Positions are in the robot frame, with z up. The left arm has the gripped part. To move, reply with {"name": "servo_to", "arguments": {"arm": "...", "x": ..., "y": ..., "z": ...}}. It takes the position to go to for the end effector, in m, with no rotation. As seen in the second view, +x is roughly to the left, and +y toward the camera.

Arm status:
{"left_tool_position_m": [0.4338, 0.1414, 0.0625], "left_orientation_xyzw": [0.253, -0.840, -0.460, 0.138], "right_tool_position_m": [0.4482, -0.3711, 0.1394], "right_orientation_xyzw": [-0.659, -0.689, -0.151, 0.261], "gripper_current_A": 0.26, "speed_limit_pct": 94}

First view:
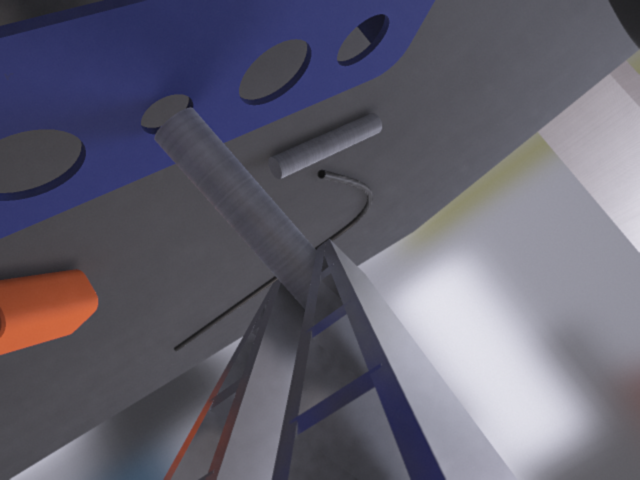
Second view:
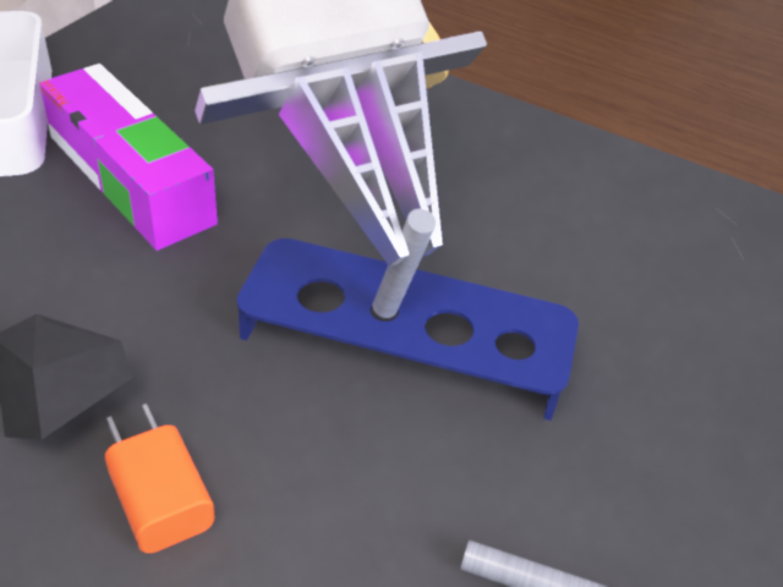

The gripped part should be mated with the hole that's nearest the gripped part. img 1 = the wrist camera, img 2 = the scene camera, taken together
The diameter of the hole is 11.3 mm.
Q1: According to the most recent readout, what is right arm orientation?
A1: [-0.659, -0.689, -0.151, 0.261]
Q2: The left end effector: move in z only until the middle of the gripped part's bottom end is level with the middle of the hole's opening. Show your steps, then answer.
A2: Now at [0.4338, 0.1414, 0.0625]
Move by [0.0000, 0.0000, -0.0025]
x: 0.4338 + 0.0000 = 0.4338
y: 0.1414 + 0.0000 = 0.1414
z: 0.0625 - 0.0025 = 0.0600
=> {"name": "servo_to", "arguments": {"arm": "left", "x": 0.4338, "y": 0.1414, "z": 0.0600}}
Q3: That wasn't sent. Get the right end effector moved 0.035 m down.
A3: {"name": "servo_to", "arguments": {"arm": "right", "x": 0.4482, "y": -0.3711, "z": 0.1044}}
